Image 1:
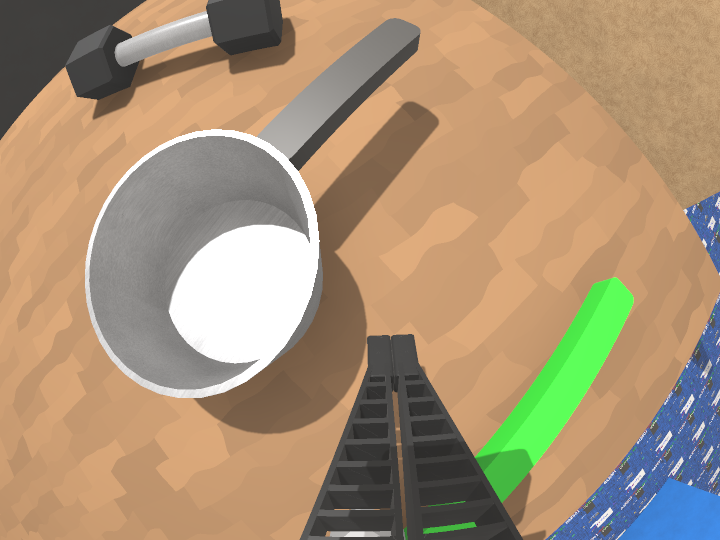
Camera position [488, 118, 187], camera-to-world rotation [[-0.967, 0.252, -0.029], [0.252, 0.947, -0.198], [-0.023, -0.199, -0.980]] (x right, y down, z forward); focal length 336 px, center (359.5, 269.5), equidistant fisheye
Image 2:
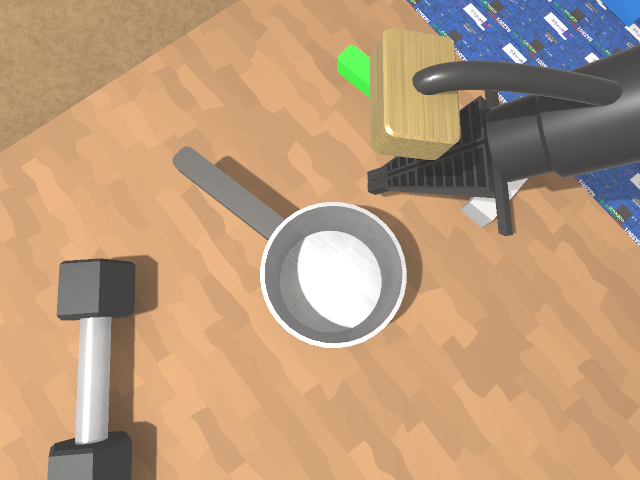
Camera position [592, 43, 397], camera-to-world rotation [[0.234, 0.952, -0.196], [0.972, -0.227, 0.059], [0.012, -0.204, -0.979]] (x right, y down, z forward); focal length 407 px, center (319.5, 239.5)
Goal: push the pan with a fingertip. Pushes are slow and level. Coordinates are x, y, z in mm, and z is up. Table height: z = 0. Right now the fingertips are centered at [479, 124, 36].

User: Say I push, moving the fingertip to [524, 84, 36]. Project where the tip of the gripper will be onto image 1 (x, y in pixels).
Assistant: [273, 283]

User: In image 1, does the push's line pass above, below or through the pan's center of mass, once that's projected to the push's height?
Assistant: Through it

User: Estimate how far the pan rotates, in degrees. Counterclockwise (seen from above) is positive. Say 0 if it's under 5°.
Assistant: 0
